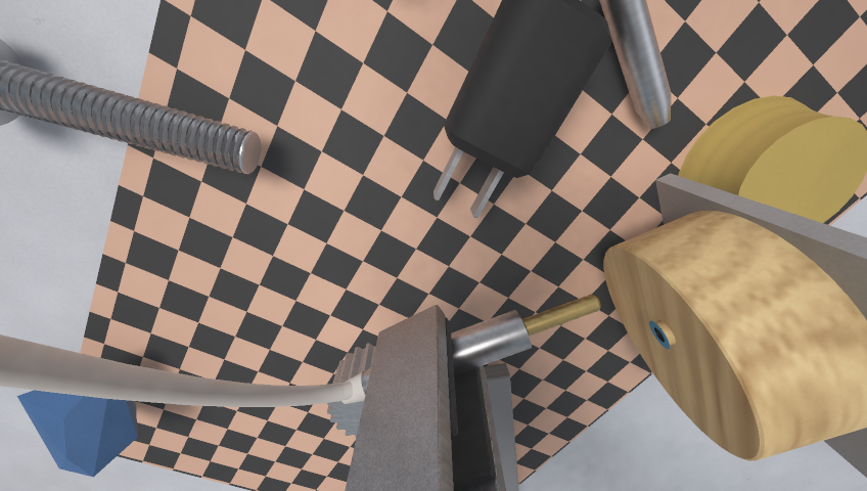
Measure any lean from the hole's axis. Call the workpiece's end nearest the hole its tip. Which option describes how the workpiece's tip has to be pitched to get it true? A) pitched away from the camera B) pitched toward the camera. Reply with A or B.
B
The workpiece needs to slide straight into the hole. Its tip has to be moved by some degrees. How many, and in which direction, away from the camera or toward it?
7.6 degrees, toward the camera.
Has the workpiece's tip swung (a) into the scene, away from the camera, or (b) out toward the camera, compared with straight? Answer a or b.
a
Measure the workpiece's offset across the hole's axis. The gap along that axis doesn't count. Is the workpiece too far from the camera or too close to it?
Too close to the camera, by 27 mm.
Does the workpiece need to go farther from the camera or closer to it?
Farther from the camera, by 27 mm.
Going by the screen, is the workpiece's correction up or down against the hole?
The correction is down on the screen.
